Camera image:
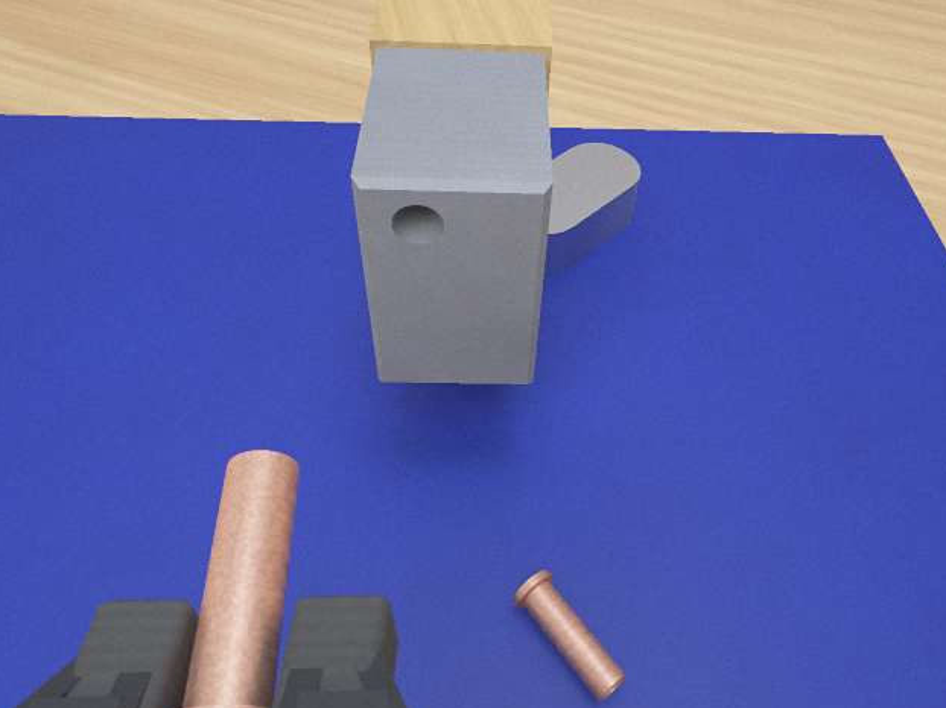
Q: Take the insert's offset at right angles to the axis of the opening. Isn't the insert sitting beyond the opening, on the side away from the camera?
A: No
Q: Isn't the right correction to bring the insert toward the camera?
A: No
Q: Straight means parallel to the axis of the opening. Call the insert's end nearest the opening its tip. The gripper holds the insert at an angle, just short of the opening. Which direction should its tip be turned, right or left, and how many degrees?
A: Right, 4.1 degrees
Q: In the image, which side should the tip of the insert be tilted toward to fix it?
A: Right
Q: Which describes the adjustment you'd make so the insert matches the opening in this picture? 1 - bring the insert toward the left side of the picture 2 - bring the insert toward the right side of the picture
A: 2
